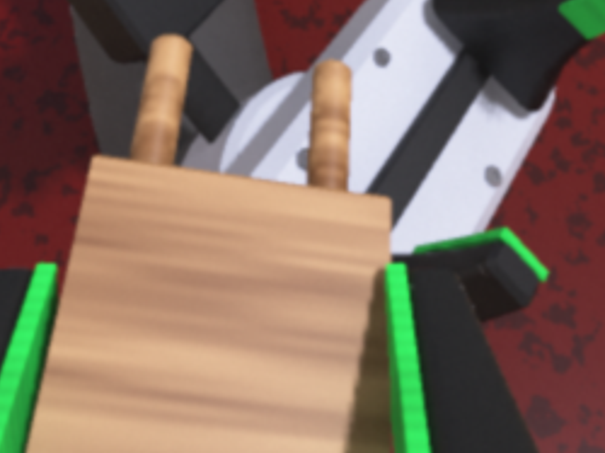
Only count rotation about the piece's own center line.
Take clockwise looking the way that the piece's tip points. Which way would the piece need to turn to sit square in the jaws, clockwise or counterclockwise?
Counterclockwise
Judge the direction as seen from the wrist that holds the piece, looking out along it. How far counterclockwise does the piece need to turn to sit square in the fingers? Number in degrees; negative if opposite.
10.6
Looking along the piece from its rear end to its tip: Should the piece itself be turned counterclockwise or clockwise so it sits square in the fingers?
Counterclockwise
